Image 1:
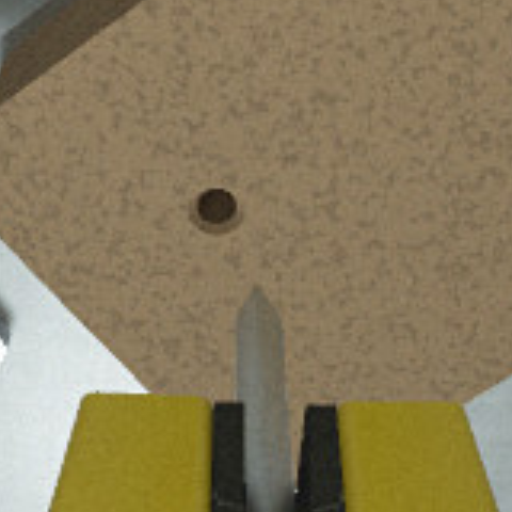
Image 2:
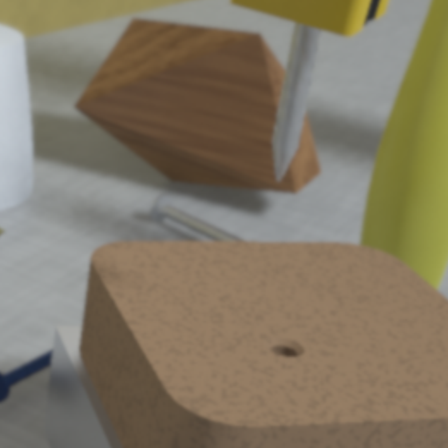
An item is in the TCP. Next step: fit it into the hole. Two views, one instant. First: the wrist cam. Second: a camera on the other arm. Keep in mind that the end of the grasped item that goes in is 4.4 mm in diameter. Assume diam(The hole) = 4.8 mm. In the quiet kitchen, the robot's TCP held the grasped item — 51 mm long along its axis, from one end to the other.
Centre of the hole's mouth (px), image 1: (216, 210)
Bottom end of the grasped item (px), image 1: (256, 286)
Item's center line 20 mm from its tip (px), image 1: (262, 414)
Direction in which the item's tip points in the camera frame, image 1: [0.02, -0.34, 0.94]
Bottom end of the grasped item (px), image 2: (278, 180)
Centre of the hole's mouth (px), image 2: (284, 347)
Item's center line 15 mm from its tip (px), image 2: (294, 95)
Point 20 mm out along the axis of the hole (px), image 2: (306, 241)
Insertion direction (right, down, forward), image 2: [-0.12, 0.93, 0.35]
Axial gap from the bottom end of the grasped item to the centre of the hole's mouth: 27.9 mm
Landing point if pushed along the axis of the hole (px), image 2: (250, 326)
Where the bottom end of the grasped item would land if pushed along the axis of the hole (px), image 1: (249, 156)
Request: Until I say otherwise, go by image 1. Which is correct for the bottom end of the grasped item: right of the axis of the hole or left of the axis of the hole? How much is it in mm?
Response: 4.0 mm right
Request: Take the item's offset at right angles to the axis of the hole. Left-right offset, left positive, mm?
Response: -4.0 mm
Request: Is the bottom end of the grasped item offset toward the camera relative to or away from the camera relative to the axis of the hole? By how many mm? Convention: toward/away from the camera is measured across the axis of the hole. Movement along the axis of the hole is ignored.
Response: 7.1 mm toward
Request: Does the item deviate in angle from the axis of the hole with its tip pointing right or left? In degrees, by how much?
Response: 0°
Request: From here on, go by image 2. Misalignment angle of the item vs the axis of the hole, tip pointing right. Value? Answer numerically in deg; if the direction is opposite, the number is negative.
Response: 0
